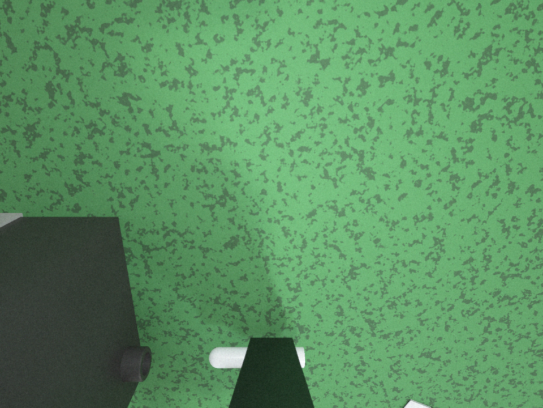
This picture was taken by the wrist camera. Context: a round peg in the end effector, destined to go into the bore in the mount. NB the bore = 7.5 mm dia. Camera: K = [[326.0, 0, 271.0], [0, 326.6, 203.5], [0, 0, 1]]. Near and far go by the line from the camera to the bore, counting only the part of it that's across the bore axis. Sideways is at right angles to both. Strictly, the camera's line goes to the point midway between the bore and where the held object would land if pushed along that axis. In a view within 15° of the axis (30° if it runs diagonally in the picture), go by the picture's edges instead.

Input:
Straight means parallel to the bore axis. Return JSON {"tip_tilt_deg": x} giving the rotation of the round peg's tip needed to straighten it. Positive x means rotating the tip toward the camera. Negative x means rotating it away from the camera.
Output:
{"tip_tilt_deg": -3}
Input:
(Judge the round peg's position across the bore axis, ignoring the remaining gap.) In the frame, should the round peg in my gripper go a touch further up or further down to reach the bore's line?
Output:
down
